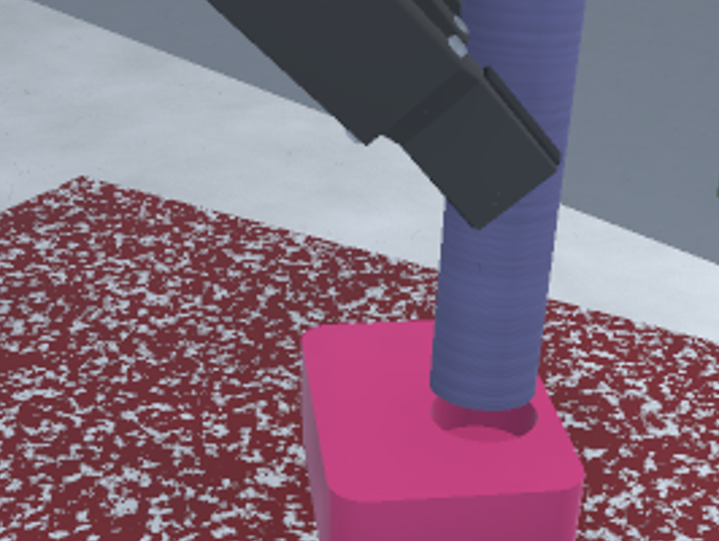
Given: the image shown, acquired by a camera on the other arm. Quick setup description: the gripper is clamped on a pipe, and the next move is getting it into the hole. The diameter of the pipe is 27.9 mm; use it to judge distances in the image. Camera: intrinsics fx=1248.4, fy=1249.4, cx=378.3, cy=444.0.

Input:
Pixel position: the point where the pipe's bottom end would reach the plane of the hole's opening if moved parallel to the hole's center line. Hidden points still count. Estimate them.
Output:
[479, 418]

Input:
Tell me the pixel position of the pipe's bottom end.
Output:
[482, 386]

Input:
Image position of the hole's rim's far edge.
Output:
[485, 386]

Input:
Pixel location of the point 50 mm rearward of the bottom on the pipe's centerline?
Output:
[501, 202]

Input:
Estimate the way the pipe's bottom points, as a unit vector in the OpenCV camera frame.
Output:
[-0.06, 0.88, 0.47]

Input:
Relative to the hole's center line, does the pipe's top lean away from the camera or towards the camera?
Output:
Away

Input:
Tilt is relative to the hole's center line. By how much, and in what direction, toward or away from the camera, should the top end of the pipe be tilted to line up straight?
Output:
5° toward the camera

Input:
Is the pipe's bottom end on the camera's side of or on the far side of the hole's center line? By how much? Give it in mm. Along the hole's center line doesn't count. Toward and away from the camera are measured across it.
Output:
Camera's side, 3 mm

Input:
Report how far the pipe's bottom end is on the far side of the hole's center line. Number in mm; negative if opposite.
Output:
-3

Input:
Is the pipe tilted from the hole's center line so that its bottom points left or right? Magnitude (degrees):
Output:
Left, 1°

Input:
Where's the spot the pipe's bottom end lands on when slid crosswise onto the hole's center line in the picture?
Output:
[486, 381]
